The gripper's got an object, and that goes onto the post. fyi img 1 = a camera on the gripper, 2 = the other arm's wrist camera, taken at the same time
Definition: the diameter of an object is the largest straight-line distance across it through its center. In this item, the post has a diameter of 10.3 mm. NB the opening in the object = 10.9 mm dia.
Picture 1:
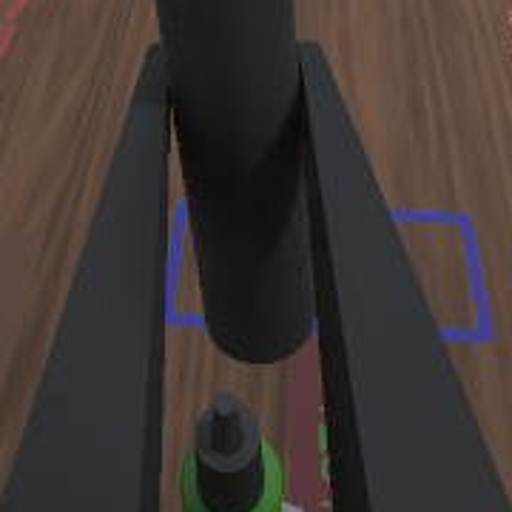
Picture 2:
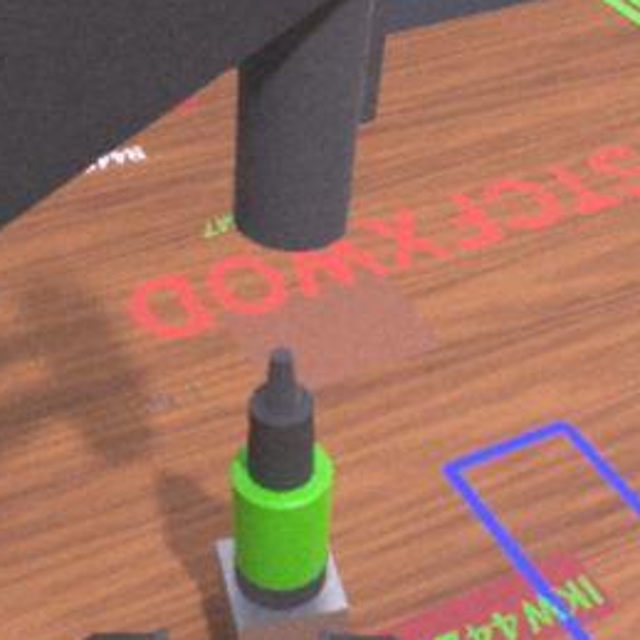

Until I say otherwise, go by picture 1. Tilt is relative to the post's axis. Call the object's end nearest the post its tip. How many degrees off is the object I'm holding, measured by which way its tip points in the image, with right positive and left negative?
3.0°

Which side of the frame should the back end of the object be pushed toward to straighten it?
Right

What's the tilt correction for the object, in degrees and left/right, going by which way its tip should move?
3.0° left

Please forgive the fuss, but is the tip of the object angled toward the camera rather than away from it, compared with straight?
Yes

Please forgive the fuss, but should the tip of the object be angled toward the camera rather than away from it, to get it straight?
No

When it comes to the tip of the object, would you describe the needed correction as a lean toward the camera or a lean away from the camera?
Away

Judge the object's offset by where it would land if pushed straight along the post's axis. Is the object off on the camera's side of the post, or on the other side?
the camera's side

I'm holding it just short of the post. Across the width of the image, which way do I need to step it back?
To the left.

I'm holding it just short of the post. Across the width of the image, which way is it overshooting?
To the right.
